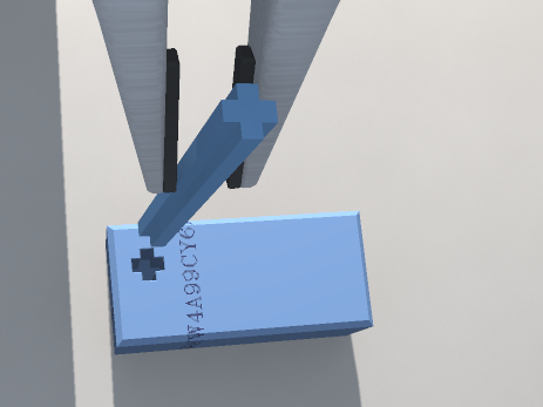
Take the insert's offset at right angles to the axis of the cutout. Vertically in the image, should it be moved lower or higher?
Lower
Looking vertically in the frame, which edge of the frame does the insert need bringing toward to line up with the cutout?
The bottom edge
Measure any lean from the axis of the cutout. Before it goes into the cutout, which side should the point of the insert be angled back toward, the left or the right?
It should be angled back toward the right.
